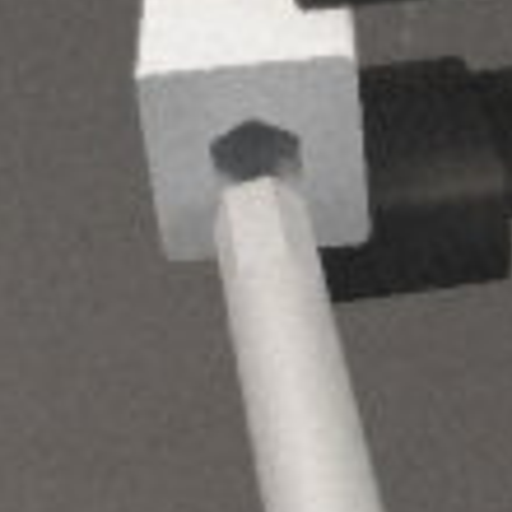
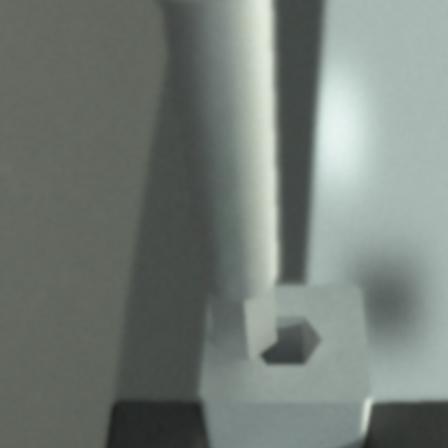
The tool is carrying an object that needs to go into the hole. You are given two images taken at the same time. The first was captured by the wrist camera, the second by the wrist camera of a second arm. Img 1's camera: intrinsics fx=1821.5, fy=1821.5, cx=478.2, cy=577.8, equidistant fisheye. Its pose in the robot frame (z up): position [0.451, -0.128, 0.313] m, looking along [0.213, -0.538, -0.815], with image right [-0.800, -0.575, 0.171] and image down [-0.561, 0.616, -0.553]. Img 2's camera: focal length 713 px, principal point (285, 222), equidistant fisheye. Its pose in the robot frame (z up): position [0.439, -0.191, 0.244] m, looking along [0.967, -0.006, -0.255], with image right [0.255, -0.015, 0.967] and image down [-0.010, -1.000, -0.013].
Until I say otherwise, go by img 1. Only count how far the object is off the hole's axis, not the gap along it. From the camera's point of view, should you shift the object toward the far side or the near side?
The near side
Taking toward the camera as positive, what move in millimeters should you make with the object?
4 mm
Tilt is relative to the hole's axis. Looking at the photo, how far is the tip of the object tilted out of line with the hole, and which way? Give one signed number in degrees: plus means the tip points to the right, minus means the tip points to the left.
-6°
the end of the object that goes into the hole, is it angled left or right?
left
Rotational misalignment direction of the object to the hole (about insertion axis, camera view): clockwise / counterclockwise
clockwise
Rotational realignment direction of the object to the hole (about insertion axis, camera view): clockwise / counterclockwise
counterclockwise
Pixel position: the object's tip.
(258, 212)
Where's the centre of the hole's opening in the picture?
(256, 161)
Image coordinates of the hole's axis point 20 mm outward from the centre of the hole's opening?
(258, 341)
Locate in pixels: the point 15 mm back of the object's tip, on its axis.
(286, 343)
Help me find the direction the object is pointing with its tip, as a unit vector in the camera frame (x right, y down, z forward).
[-0.21, -0.71, 0.67]
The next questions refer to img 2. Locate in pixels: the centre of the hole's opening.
(285, 339)
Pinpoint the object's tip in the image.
(244, 334)
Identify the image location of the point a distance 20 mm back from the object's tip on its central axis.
(230, 187)
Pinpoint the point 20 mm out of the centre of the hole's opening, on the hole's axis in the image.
(285, 175)
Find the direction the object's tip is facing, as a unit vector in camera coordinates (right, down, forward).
[0.01, 0.67, 0.74]
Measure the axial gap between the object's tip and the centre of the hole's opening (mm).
0 mm
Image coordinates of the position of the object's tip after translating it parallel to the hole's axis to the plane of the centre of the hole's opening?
(244, 337)
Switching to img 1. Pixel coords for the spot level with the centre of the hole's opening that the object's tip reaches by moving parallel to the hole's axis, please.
(258, 208)
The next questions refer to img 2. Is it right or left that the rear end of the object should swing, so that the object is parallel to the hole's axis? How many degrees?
right, 1°
